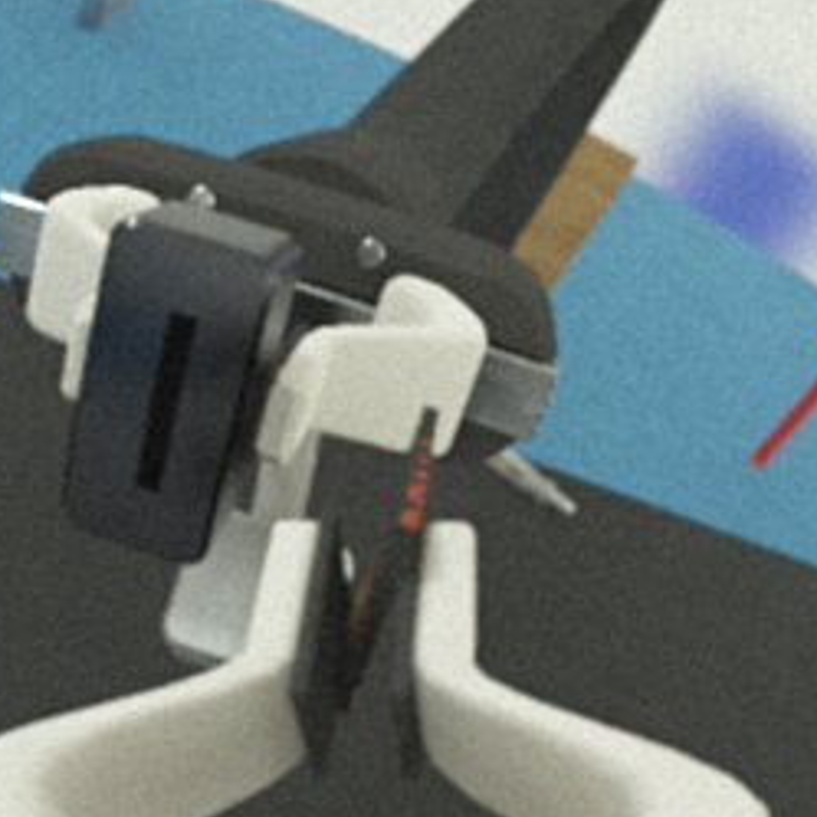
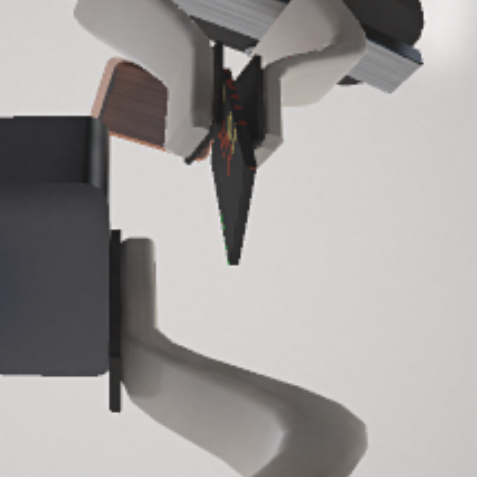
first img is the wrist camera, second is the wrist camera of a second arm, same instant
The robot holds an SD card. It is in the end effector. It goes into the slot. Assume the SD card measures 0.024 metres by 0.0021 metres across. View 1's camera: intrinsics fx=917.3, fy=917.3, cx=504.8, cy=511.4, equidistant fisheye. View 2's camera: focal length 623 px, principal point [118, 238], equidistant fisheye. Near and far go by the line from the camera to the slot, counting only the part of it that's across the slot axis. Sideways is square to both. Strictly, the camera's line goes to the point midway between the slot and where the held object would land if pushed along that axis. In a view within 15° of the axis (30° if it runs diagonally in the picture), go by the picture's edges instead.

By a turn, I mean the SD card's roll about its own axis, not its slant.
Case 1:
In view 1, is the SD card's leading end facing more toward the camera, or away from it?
Away

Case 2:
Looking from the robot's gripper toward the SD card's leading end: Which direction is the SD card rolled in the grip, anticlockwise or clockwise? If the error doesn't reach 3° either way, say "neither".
Clockwise

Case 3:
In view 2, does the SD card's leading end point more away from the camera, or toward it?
Toward
